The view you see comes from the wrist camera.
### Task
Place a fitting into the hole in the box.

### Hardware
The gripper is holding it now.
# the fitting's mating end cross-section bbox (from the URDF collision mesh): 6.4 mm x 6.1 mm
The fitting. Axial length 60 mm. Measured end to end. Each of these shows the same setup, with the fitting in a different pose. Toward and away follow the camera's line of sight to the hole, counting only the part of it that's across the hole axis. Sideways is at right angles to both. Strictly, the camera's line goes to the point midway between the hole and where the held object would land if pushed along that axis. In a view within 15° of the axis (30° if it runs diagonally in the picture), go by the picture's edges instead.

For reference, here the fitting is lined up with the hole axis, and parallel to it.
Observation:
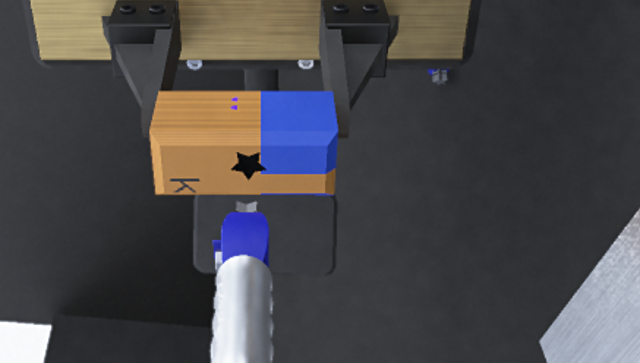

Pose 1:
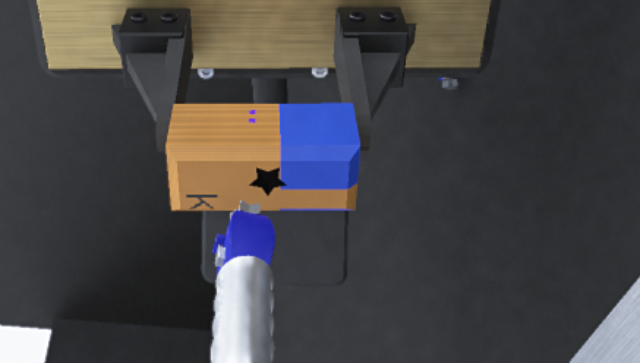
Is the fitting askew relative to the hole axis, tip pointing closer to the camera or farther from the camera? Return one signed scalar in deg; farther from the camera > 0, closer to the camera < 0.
0.0
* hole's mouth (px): (267, 180)
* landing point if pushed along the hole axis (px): (248, 181)
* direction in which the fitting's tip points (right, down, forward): [0.02, -0.56, 0.83]
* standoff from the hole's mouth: 10.1 mm

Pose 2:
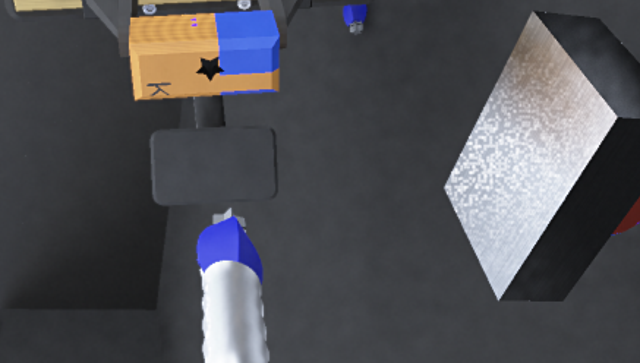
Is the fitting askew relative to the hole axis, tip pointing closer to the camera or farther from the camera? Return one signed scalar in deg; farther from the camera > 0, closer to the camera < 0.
+2.9
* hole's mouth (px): (210, 68)
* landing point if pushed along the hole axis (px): (210, 68)
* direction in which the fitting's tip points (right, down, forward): [-0.06, -0.52, 0.85]
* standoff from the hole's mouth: 65.1 mm

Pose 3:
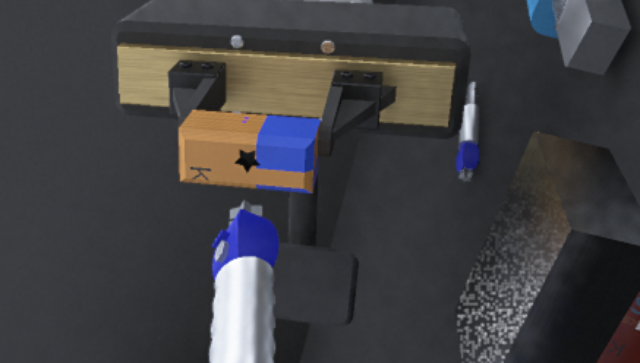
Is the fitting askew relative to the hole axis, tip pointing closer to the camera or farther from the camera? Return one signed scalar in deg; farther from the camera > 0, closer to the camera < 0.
-7.6
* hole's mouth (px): (247, 160)
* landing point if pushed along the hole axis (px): (292, 102)
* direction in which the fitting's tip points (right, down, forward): [0.02, -0.56, 0.83]
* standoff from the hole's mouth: 68.4 mm

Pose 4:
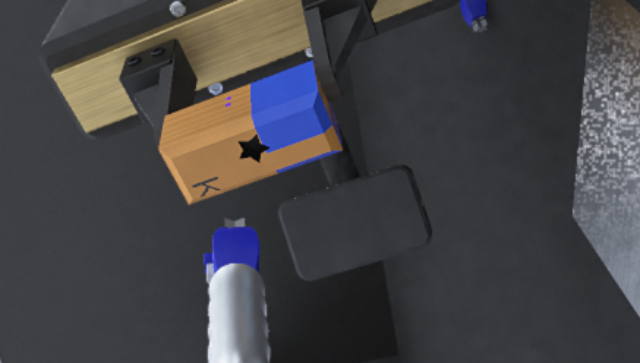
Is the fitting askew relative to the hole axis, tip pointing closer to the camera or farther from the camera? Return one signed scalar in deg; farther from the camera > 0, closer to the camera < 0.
+2.0
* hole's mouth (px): (252, 149)
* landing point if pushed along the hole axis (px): (236, 154)
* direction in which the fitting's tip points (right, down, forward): [-0.03, -0.47, 0.88]
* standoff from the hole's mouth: 29.4 mm

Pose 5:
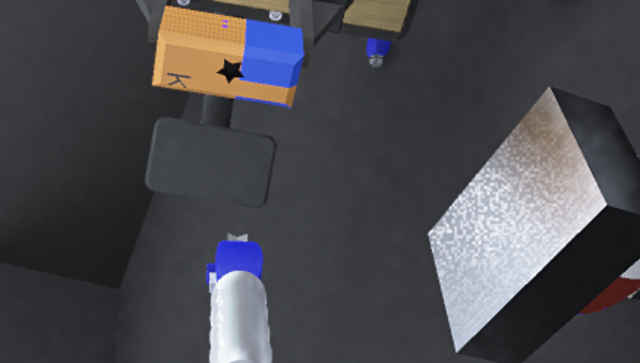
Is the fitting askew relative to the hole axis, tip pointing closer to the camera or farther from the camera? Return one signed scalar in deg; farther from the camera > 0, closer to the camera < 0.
+11.2
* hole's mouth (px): (231, 70)
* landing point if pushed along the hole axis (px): (245, 79)
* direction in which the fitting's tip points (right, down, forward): [-0.03, -0.39, 0.92]
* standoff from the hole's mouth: 69.7 mm

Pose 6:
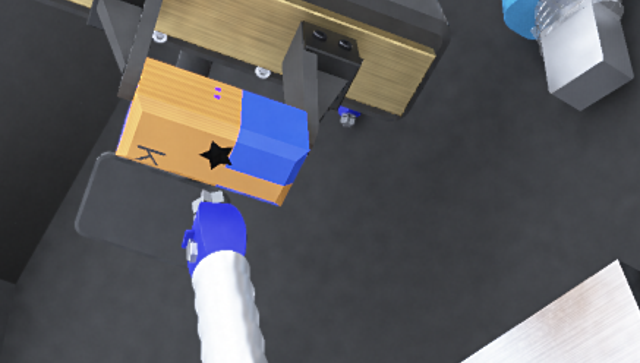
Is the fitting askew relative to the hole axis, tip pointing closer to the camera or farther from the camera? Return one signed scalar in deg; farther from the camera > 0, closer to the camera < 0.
-3.7
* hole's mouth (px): (217, 155)
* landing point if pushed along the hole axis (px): (215, 139)
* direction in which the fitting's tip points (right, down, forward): [-0.14, -0.62, 0.77]
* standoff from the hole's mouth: 21.6 mm

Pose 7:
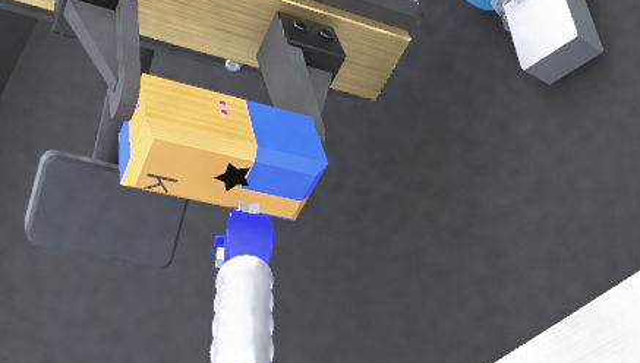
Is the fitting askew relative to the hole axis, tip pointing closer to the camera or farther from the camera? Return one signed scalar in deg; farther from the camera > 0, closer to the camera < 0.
+5.4
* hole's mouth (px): (233, 177)
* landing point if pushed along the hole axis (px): (240, 182)
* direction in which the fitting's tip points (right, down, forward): [0.02, -0.56, 0.83]
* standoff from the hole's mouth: 8.9 mm
